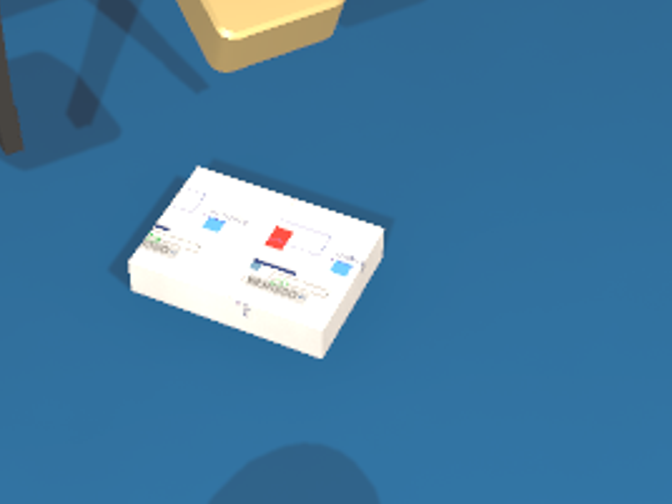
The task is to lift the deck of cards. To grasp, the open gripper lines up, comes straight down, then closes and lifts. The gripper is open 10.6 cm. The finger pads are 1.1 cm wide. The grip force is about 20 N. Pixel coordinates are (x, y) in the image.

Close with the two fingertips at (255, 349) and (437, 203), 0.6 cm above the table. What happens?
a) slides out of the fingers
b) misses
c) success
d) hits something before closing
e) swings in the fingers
a
